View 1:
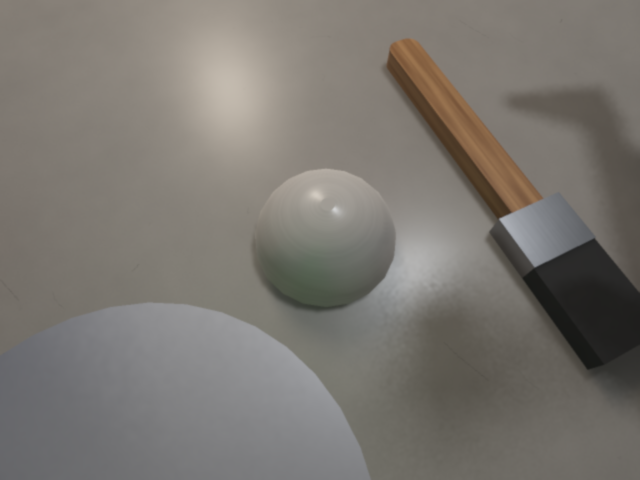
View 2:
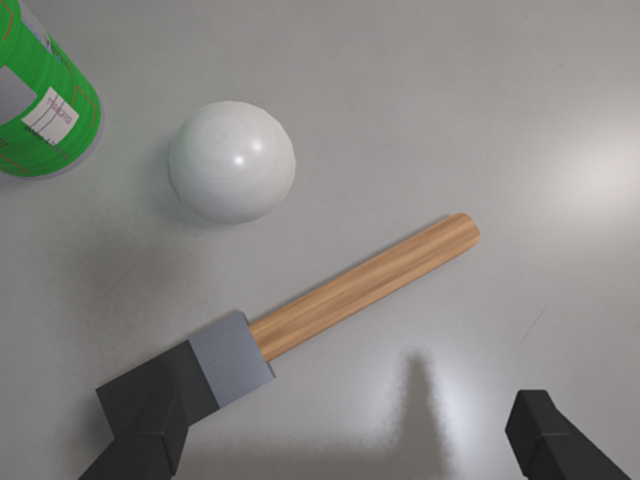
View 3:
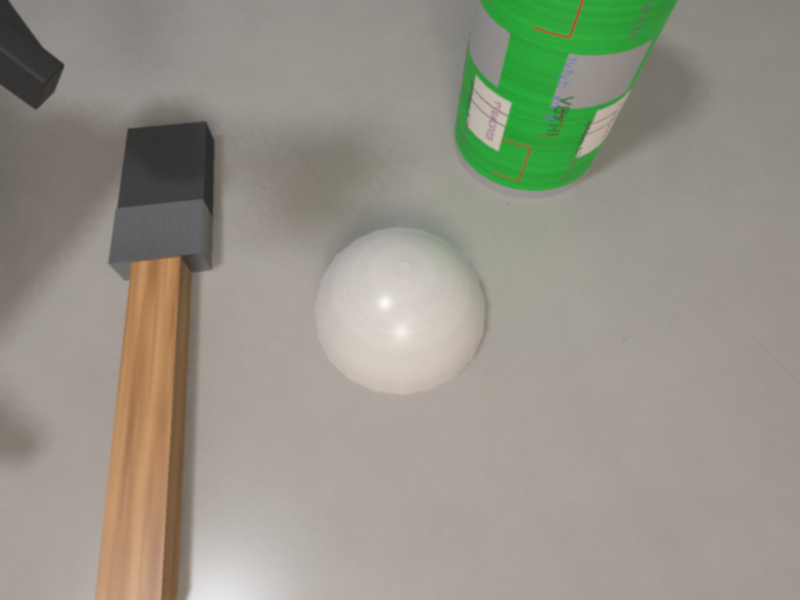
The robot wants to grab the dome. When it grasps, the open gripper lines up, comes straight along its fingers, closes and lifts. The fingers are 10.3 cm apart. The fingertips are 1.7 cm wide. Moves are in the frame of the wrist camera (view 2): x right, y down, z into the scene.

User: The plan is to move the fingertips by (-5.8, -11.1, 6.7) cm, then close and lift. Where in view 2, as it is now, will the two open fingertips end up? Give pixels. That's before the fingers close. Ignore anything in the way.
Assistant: (106, 117) and (325, 119)

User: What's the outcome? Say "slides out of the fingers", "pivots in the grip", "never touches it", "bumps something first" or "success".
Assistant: slides out of the fingers

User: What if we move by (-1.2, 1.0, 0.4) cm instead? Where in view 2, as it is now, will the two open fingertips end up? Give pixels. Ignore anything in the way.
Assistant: (151, 436) and (467, 437)

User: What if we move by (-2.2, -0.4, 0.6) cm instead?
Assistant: (124, 392) and (436, 393)
